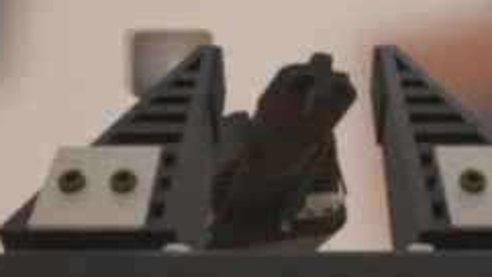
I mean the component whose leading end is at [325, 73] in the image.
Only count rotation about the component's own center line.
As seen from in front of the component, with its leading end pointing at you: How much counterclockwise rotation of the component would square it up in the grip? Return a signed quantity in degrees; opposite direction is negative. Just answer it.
17
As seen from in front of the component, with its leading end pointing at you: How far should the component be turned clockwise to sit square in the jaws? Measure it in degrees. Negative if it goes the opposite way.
-17
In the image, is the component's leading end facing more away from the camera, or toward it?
toward
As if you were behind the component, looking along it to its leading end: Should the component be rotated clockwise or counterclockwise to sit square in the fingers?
clockwise
